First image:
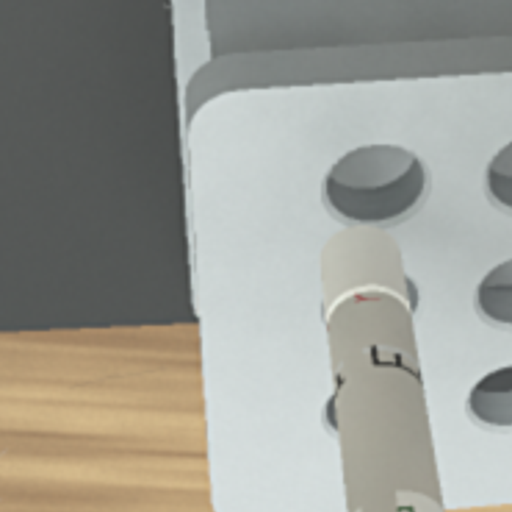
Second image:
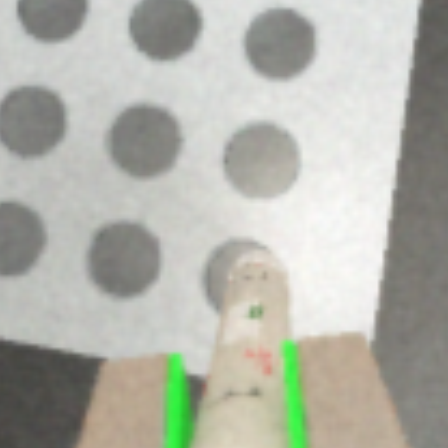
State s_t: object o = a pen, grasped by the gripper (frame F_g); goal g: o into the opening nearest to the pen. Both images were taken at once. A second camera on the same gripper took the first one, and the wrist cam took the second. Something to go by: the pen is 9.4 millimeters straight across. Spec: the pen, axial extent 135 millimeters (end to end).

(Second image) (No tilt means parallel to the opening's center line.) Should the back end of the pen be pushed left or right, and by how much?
Left, 2°
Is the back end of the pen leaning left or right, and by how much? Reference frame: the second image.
Right, 2°
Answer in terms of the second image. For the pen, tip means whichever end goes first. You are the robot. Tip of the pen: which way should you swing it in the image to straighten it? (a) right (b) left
a
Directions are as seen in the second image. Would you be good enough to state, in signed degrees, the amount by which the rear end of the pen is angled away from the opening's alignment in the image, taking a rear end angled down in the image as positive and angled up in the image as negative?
+8°
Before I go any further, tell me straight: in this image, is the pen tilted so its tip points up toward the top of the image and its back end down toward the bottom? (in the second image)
Yes
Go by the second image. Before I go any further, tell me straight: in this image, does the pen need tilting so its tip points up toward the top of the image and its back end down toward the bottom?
No
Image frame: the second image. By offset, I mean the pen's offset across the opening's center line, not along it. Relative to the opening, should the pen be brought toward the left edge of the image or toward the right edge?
It should be brought toward the left edge.
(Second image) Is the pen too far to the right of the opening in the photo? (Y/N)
Y
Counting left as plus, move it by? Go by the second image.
3 mm
